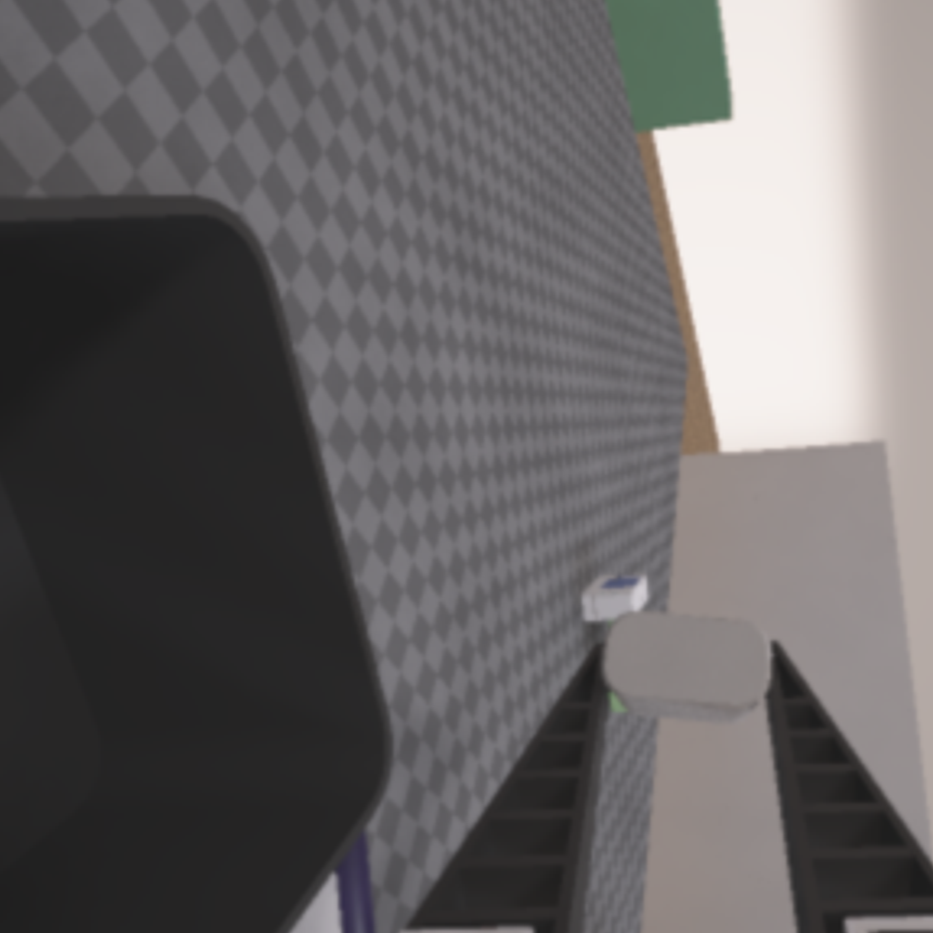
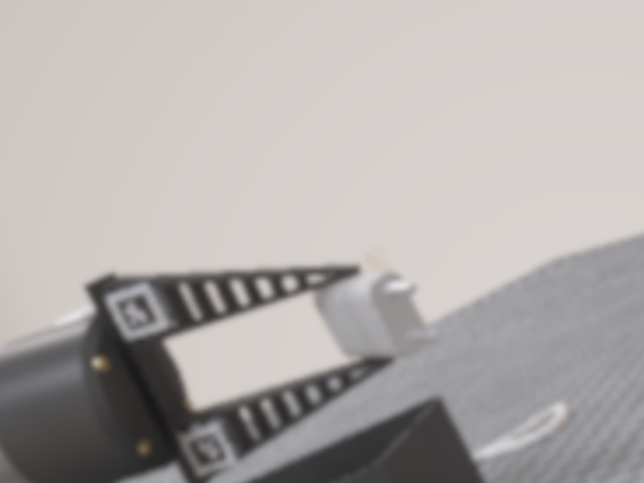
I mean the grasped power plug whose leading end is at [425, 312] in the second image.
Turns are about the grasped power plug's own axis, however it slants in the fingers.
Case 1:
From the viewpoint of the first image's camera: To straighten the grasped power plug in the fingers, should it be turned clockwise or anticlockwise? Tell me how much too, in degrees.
anticlockwise, 6°
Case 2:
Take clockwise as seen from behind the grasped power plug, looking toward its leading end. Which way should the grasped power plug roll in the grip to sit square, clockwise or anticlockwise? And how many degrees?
anticlockwise, 6°
